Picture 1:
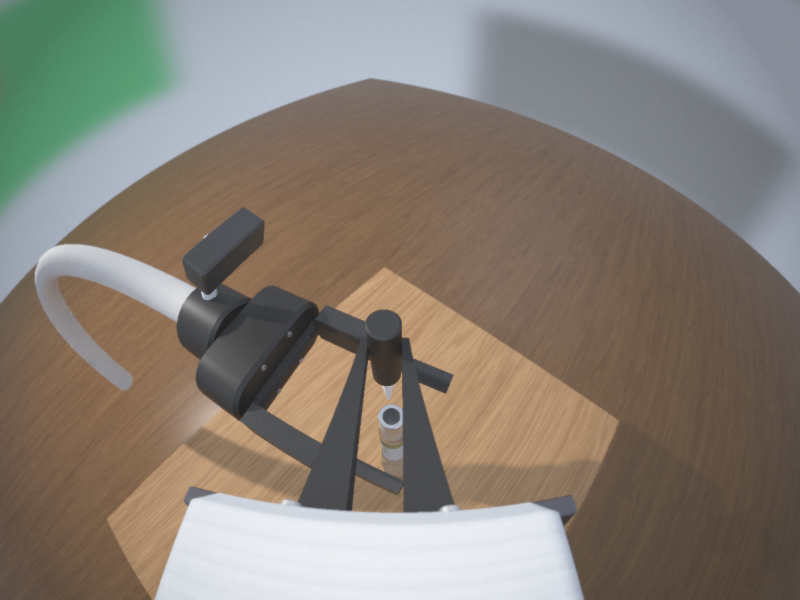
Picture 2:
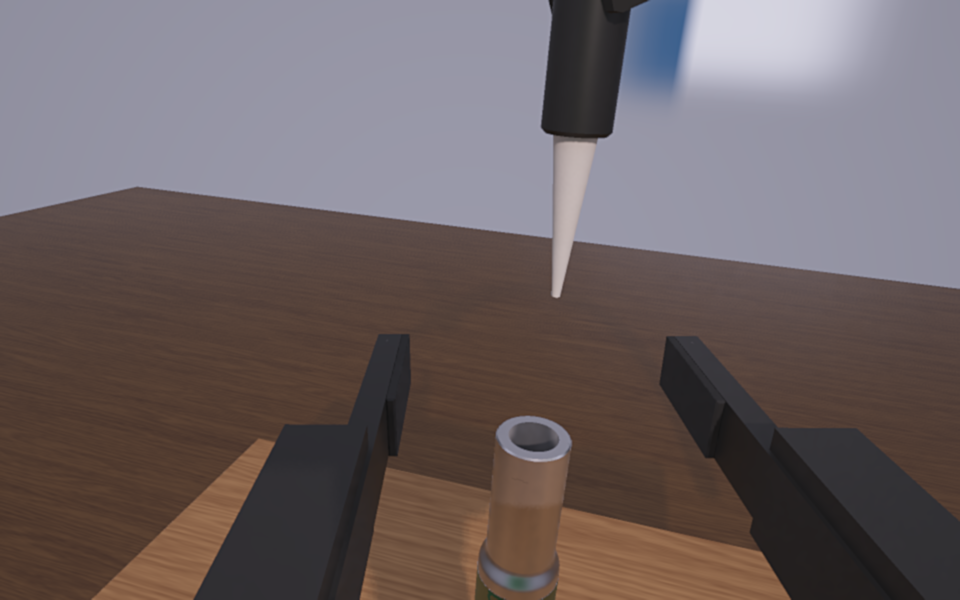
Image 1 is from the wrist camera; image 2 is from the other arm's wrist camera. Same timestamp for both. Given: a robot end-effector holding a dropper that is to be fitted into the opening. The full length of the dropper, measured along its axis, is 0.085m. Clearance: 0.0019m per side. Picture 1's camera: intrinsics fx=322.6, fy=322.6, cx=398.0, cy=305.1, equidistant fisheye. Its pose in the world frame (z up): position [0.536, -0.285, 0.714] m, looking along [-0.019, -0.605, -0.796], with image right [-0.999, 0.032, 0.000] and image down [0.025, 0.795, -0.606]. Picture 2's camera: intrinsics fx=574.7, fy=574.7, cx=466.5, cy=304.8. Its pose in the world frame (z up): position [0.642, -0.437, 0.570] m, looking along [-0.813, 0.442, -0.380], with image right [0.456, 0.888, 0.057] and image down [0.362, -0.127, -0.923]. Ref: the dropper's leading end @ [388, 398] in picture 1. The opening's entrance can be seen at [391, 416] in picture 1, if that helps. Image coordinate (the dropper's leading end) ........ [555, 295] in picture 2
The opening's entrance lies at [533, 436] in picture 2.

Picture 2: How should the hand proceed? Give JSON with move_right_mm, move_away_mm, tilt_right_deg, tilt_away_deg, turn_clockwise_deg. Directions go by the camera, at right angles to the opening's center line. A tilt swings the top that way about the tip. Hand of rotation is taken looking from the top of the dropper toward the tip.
{"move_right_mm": -1.2, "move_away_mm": 0.3, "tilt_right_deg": 0, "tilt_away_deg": 0, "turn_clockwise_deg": 0}
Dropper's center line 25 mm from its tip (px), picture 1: [387, 382]
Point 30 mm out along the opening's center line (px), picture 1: [390, 402]
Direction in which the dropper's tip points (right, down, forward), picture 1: [0.00, 0.61, 0.80]
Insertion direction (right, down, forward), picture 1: [0.00, 0.61, 0.80]
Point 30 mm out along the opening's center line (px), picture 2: [546, 333]
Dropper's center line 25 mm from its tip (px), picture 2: [568, 190]
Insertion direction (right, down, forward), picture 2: [-0.06, 0.92, 0.38]
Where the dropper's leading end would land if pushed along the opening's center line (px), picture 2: [538, 437]
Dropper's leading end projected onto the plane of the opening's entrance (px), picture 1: [390, 417]
